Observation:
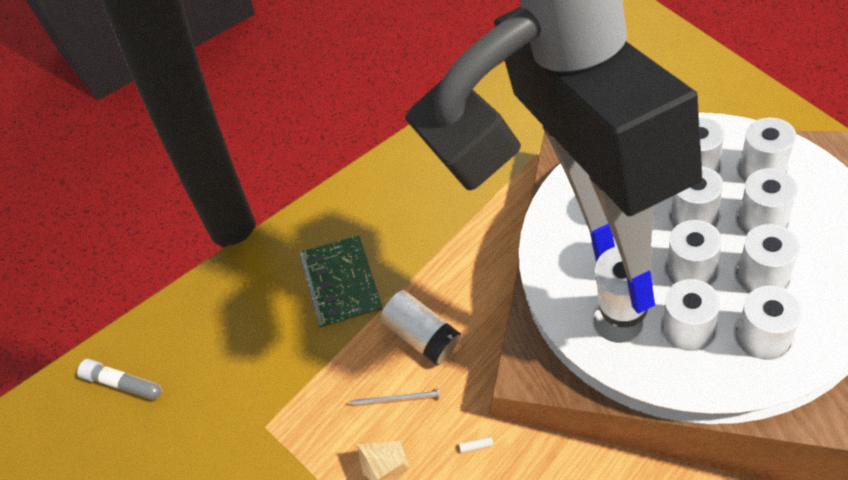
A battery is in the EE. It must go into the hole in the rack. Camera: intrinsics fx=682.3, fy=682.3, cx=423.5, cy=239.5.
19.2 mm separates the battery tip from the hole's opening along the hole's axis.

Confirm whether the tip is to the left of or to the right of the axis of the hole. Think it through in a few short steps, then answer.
Tip at (623,305), hole at (618,320)
Gap along the axis ≈ 19.2 mm
Pushed straight in, it lands at (623,317)
Its miss has a component of 5.9 px to the right
Scale that way ≈ 1.46 px/mm
Offset = 5.9 / 1.46 = 4.0 mm
=> Right

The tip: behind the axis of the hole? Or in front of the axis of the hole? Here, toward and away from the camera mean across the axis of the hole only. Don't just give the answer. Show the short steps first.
Tip at (623,305), hole at (618,320)
Gap along the axis ≈ 19.2 mm
Pushed straight in, it lands at (623,317)
Its miss has a component of 2.8 px away from the viewer
Scale that way ≈ 1.27 px/mm
Offset = 2.8 / 1.27 = 2.2 mm
=> Behind

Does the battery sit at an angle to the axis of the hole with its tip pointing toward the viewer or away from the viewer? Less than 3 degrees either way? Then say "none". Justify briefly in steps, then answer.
Tip at (623,305)
50 mm back along its center line: (622,277)
If it were straight, that would be at (622,268)
The difference has a component of 8.0 px toward the viewer
At about 1.38 px/mm, that's 8.0 / 1.38 = 5.8 mm
Its back end leans asin(5.8 / 50) = 7° that way, so its tip points away from the viewer
=> Away
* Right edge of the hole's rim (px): (643,320)
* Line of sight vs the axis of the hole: 26 degrees
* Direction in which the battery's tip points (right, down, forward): [0.26, 0.43, 0.86]
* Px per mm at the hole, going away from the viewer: 1.3
